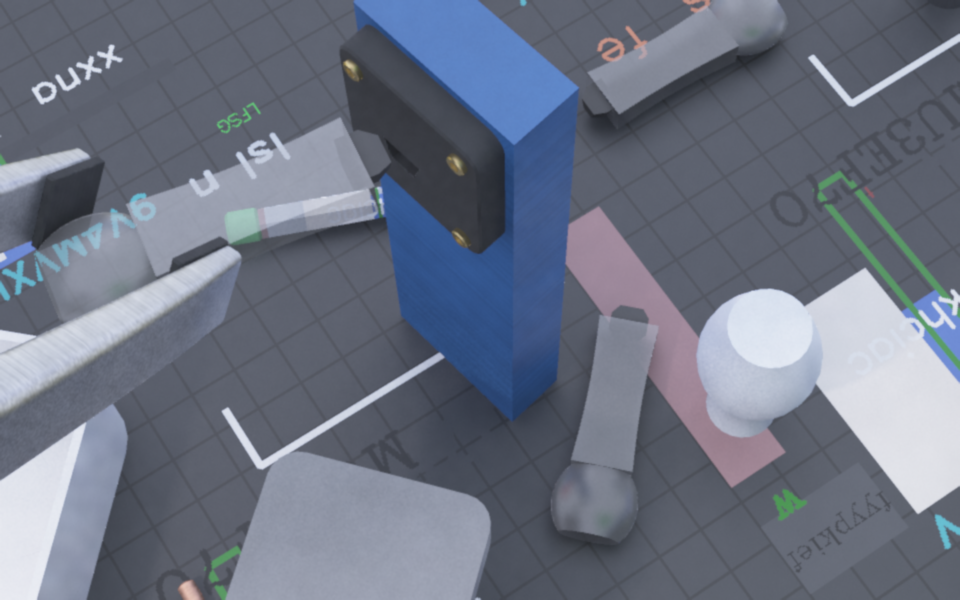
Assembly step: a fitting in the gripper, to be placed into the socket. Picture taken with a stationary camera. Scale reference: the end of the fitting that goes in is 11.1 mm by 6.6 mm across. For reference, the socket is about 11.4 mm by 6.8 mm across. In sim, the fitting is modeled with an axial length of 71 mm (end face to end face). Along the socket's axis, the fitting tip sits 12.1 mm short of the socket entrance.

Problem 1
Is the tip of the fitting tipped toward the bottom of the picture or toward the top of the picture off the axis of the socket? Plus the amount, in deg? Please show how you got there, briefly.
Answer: Tip at [385, 153]
50 mm back along its center line: [150, 250]
If it were straight, that would be at [195, 317]
The difference has a component of 81.6 px toward the top of the picture
At about 5.21 px/mm, that's 81.6 / 5.21 = 15.7 mm
Its tail end leans asin(15.7 / 50) = 18° that way, so its tip points toward the bottom of the picture
So: down, 18°
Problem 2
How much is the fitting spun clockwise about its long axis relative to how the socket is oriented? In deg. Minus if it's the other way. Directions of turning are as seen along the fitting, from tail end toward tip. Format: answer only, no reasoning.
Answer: -4
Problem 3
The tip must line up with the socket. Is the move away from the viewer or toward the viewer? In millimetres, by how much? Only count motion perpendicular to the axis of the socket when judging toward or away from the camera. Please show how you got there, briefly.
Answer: Tip at [385, 153], socket at [401, 160]
Gap along the axis ≈ 12.1 mm
Pushed straight in, it lands at [429, 115]
Its miss has a component of 49.7 px toward the viewer
Scale that way ≈ 1.39 px/mm
Offset = 49.7 / 1.39 = 35.8 mm
So: away, 35.8 mm
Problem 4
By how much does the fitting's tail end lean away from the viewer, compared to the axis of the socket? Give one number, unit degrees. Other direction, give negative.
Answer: 8
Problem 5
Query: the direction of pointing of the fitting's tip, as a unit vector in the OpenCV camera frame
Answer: [0.91, -0.39, 0.14]
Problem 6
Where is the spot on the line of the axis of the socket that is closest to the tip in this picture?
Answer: [361, 195]
